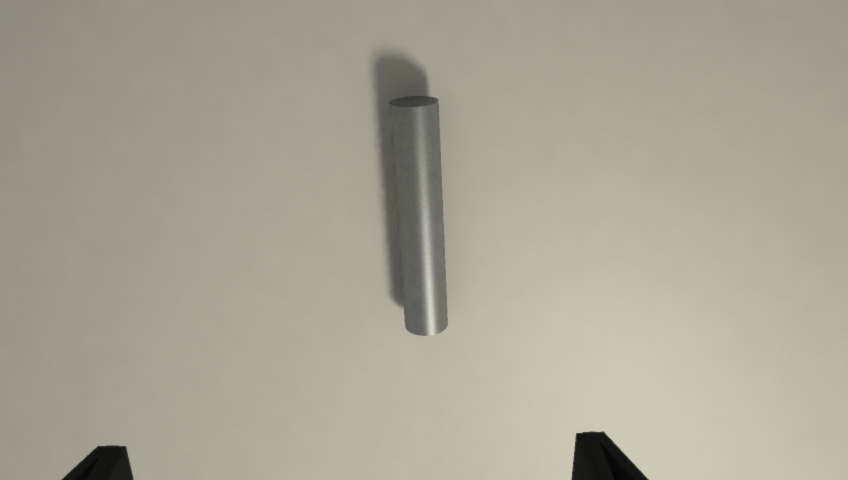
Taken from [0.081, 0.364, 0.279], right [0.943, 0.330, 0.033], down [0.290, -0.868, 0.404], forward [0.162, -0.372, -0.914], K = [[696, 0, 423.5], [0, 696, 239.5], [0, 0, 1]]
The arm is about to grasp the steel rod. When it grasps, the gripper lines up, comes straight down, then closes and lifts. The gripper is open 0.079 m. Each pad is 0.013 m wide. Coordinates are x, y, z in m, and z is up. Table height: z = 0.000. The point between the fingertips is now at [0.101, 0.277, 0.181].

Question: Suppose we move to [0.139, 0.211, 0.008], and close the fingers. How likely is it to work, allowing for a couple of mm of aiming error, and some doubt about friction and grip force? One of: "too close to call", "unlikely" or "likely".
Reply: likely

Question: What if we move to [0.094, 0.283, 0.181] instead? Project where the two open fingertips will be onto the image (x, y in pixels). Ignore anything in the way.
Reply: [96, 439] and [548, 426]
